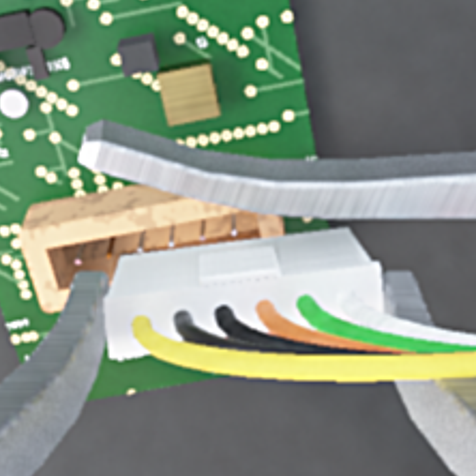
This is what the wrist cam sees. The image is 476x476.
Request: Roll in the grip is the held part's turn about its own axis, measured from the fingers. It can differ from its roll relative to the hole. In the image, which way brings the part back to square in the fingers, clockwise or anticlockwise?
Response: clockwise

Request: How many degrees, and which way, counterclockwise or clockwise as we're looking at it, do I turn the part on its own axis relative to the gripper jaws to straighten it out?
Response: 7 degrees clockwise

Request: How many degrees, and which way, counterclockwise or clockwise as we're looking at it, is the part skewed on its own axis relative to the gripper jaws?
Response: 7 degrees counterclockwise

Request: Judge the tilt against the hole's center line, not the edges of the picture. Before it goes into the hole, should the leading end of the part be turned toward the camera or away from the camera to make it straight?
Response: toward

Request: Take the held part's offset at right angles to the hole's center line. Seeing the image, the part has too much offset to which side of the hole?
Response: The right

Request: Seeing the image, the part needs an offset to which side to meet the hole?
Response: The left

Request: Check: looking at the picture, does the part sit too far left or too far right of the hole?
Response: Too far right

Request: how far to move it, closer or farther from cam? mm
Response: farther, 5 mm

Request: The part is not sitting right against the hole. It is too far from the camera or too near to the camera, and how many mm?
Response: Too near to the camera, by 5 mm.

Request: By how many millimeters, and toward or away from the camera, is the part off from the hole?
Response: 5 mm toward the camera.

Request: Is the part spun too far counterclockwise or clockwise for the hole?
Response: Clockwise

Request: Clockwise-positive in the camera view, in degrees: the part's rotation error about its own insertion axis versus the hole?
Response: 5°
